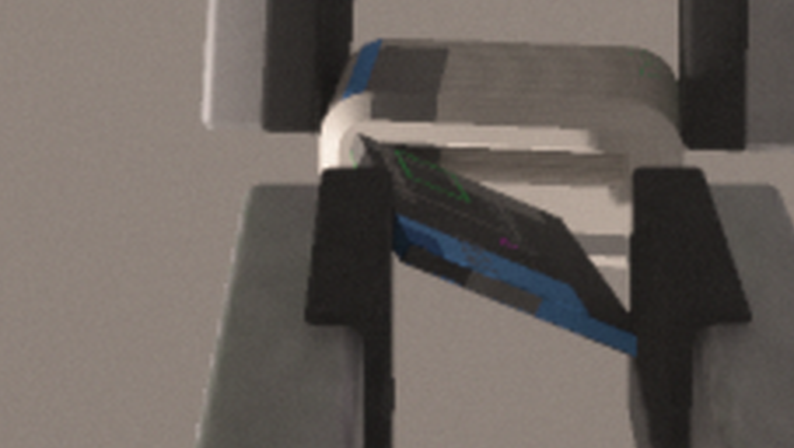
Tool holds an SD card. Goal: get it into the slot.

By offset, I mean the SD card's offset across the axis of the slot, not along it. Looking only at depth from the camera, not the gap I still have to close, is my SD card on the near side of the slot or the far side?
It's on the far side.
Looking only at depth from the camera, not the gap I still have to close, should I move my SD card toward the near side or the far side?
Toward the near side.
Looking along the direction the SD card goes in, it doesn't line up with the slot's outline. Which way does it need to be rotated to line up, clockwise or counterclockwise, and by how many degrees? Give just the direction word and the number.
counterclockwise 25.9
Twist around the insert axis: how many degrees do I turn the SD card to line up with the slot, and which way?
25.9°, counterclockwise
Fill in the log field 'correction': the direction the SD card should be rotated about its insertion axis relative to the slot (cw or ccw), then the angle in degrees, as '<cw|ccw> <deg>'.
ccw 25.9
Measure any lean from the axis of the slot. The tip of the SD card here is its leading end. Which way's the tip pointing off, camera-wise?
Away from the camera.
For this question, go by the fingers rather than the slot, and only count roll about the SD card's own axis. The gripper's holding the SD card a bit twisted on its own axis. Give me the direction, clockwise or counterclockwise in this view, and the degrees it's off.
Clockwise, 25.7°
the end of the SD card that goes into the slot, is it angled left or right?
left
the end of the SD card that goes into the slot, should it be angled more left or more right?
right
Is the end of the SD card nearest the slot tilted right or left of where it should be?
left
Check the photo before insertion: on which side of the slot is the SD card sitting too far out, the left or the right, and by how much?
The left, 4.8 mm
